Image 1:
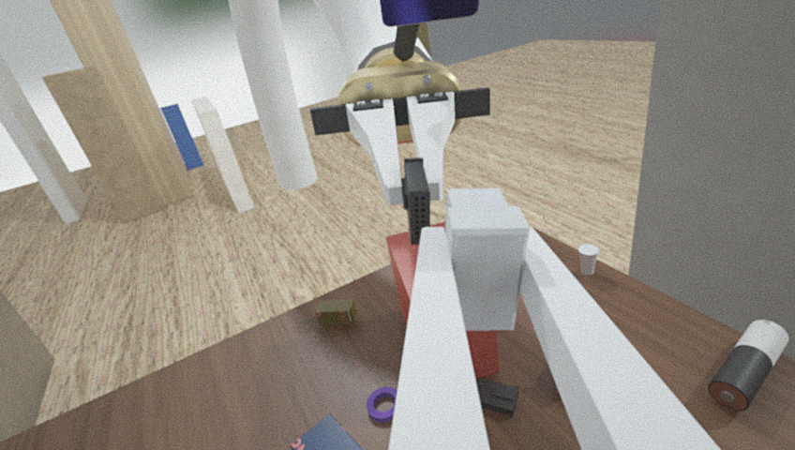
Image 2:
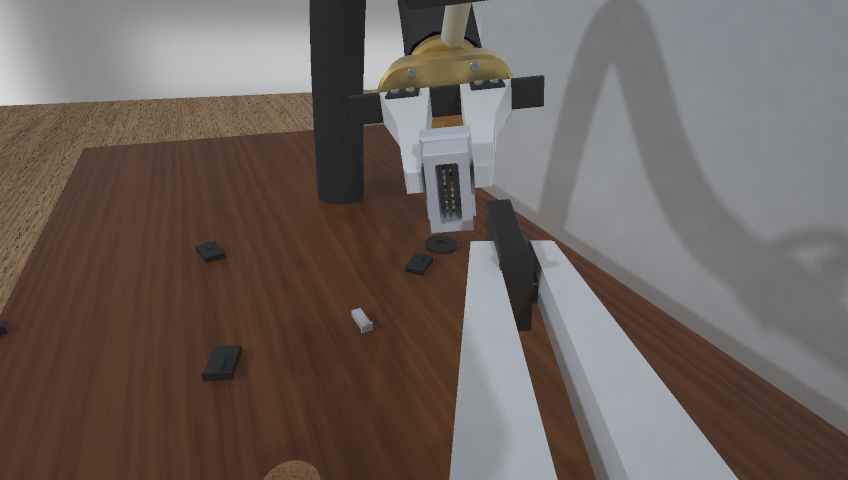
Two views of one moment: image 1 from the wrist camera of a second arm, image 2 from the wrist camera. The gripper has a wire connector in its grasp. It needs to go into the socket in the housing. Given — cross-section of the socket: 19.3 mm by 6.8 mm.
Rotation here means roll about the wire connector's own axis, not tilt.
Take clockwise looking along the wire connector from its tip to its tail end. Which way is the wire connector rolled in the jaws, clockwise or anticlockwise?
clockwise
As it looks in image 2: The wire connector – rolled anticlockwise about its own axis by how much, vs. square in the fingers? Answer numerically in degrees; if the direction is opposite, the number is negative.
4
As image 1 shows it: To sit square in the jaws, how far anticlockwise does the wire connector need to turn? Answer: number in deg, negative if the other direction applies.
4
